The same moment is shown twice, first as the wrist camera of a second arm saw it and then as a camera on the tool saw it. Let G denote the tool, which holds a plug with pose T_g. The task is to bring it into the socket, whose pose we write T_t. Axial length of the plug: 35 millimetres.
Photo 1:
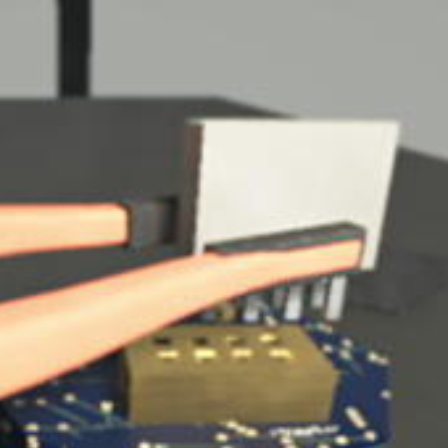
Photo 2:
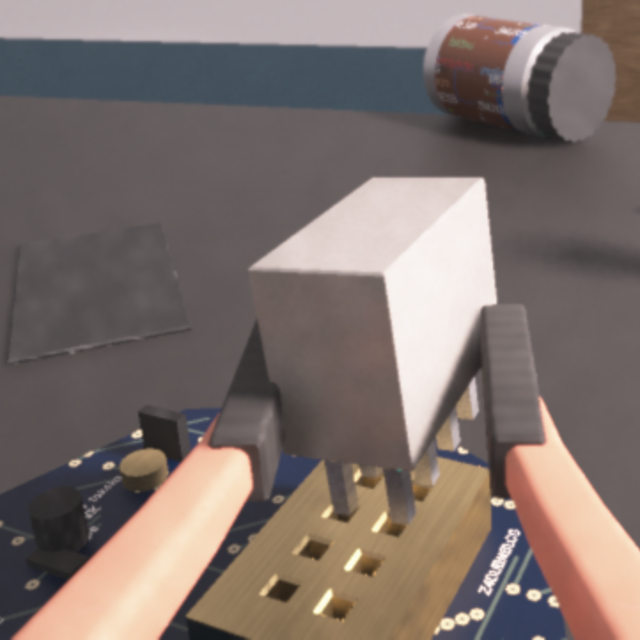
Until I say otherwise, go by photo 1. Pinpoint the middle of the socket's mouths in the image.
(221, 348)

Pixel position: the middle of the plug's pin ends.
(262, 312)

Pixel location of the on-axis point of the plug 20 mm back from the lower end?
(275, 207)

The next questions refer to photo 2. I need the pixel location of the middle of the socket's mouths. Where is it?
(353, 535)

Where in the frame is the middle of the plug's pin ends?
(411, 458)

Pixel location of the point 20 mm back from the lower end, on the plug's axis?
(392, 325)

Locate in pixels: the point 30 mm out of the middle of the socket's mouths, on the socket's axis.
(338, 343)

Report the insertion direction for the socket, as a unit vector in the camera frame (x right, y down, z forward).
[0.03, 0.93, 0.36]

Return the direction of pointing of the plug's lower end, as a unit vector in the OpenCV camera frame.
[0.12, 0.94, 0.32]

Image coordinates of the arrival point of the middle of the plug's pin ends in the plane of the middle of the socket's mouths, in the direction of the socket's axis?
(414, 522)

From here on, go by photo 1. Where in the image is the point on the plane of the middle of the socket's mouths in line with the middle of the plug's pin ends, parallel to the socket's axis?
(255, 361)

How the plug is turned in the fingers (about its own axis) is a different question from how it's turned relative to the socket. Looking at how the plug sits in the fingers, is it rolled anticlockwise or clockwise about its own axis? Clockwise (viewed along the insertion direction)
Clockwise

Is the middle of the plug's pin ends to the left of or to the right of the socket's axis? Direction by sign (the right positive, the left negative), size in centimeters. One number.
0.72

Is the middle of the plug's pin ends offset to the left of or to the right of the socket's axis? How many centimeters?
0.72 cm right

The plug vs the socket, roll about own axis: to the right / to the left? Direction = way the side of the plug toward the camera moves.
Right

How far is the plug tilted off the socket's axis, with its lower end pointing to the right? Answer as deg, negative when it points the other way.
1

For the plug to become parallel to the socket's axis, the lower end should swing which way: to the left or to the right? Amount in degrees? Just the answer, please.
1° left

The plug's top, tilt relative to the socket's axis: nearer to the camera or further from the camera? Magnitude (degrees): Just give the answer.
5° further

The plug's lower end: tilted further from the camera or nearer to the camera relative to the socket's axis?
Nearer

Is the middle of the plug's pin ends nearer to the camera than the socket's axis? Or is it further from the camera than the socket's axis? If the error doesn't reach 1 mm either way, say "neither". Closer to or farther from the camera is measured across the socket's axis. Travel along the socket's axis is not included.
Nearer
